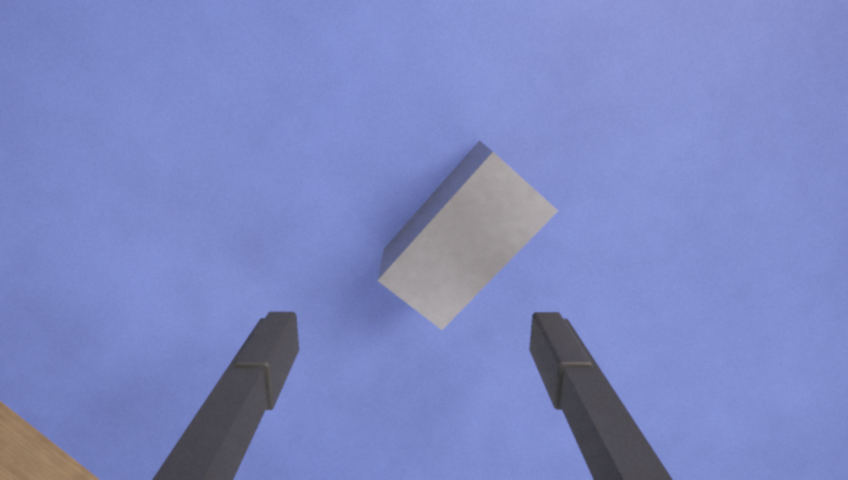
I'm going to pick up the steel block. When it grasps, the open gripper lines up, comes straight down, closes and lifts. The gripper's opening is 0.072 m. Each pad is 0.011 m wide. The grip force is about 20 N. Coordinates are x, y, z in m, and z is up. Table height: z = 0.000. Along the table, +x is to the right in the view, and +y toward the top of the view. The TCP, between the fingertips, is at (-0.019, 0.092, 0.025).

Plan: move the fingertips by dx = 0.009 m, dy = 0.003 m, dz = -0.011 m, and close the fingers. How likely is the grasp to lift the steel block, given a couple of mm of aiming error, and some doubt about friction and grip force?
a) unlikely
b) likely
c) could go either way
a

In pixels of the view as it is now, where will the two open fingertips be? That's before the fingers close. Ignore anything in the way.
(331, 306) and (549, 306)

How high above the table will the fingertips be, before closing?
0.015 m

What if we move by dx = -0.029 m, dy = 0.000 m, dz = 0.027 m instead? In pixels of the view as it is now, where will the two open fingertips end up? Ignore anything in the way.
(159, 384) and (442, 384)

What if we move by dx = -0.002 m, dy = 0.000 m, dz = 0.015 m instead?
(276, 359) and (534, 359)
